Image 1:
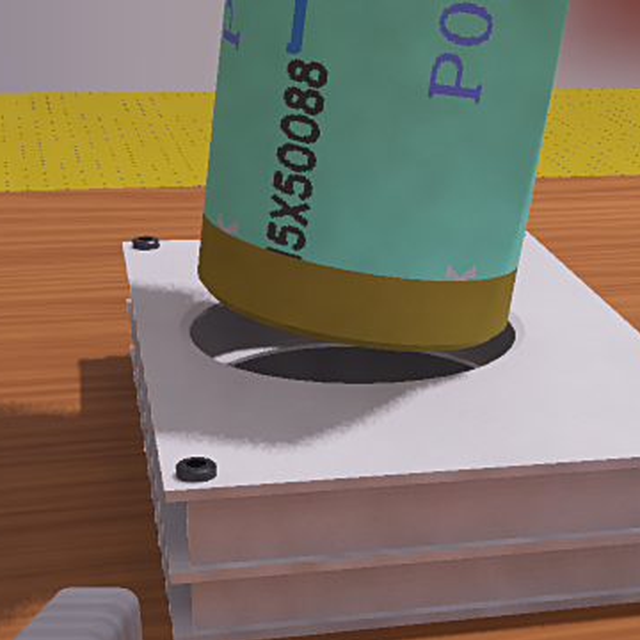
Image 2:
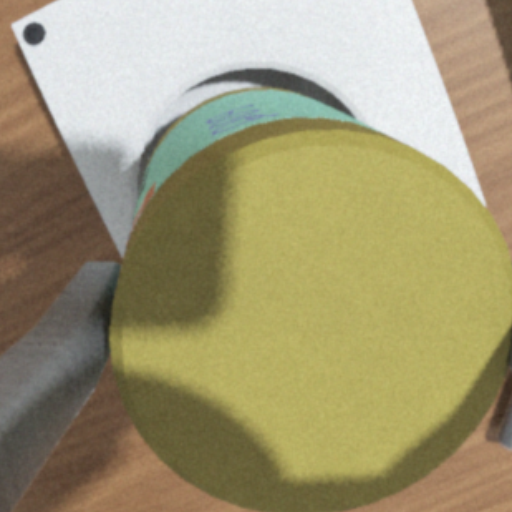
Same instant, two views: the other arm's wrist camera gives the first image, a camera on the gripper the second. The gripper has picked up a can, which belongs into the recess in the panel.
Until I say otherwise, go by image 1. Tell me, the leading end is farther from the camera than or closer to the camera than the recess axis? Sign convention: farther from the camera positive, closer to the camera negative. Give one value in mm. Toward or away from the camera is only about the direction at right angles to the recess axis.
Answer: -2.6

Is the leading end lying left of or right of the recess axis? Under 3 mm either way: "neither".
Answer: neither

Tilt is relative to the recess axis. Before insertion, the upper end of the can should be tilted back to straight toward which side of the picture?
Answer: Left

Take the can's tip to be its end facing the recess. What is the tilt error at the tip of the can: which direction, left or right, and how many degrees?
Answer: Left, 8°

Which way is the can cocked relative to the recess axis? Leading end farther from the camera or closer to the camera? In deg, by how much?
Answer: 2° closer

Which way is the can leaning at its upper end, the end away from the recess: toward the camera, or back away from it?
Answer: Back away from it

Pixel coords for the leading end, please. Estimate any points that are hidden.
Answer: (353, 302)

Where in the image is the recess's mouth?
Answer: (354, 324)

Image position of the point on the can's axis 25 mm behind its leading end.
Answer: (370, 186)

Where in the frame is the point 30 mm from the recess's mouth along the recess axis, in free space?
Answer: (354, 185)

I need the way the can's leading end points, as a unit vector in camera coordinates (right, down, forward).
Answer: [-0.19, 0.90, 0.39]

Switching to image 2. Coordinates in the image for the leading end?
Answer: (258, 204)

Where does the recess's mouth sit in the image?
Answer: (257, 190)

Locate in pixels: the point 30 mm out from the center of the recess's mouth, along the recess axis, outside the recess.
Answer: (253, 221)

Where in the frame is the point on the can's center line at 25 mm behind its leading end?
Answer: (268, 226)

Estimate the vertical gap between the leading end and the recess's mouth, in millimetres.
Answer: 5.6

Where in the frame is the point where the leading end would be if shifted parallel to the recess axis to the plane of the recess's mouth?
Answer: (258, 199)

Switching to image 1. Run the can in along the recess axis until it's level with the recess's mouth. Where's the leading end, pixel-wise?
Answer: (353, 327)
